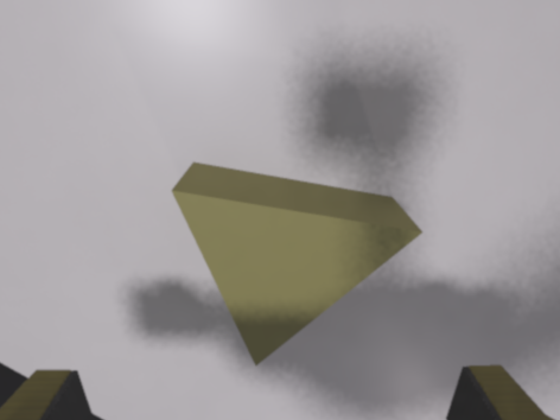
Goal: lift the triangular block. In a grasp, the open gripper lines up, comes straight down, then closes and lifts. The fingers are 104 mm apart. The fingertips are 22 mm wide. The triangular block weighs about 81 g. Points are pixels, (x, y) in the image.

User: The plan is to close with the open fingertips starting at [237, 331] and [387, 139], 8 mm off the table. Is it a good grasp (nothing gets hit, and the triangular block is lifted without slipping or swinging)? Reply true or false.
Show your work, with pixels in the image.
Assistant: Way in: clear.
The fingers overlap it by 26 mm from their tips.
Width at the pads: 75 mm
Once gripped, the pads press on it about 10° from head-on.
Weight: about 81 g
Center of mass: [283, 248], 13 mm horizontally from the middle of where it's gripped
The pads can hold that.
Answer: true
